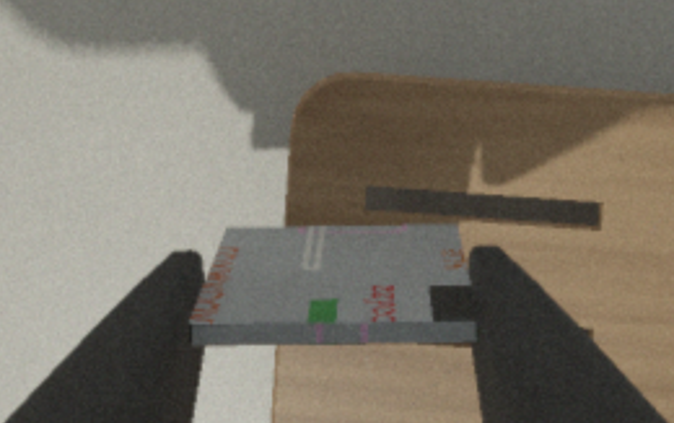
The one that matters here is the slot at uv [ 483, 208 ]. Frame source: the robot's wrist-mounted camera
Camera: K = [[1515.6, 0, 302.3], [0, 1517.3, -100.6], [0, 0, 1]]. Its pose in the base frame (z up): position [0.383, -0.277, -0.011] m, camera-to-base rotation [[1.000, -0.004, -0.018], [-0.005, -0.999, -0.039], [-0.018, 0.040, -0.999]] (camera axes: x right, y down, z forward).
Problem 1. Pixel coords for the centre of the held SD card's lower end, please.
(341, 235)
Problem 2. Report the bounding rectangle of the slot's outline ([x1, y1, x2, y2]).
[364, 185, 603, 231]
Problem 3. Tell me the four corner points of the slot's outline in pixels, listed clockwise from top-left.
(366, 185), (603, 202), (601, 231), (364, 214)
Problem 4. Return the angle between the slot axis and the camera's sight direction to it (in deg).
14.8°
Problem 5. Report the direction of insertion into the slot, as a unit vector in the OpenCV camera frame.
[0.02, -0.04, 1.00]
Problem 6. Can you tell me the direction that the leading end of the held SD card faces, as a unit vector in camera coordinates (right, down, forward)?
[0.05, -0.03, 1.00]
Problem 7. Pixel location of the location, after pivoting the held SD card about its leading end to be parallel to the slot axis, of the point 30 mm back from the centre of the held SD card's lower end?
(344, 328)
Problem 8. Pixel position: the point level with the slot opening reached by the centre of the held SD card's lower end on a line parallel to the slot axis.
(341, 230)
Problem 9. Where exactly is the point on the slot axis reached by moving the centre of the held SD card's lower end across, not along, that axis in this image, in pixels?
(485, 213)
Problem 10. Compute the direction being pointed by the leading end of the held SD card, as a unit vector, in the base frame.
[0.03, -0.01, -1.00]
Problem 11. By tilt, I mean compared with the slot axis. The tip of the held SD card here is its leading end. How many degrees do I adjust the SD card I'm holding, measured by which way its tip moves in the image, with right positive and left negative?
-1.7°
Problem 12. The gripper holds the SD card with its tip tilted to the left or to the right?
The tip is tilted to the right.
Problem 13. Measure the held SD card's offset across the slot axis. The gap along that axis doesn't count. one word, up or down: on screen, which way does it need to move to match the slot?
up
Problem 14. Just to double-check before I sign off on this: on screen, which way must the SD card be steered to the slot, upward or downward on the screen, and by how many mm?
Upward, 2.4 mm
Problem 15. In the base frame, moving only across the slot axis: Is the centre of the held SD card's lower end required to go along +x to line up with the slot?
yes
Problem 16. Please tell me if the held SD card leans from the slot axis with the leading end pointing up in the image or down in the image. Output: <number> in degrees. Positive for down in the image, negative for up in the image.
0.5
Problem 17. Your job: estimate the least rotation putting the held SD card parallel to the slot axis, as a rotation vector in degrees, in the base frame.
[0, 2, 0]
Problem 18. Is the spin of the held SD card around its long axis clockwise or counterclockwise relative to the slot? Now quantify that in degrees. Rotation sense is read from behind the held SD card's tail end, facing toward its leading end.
counterclockwise, 5.3°
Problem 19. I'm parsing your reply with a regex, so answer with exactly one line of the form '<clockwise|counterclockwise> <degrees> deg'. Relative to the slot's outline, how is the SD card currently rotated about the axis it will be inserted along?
counterclockwise 5.3 deg
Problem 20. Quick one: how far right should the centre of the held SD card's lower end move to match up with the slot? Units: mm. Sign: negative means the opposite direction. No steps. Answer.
14.9
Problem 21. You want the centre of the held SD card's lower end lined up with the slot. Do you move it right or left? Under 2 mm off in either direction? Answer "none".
right
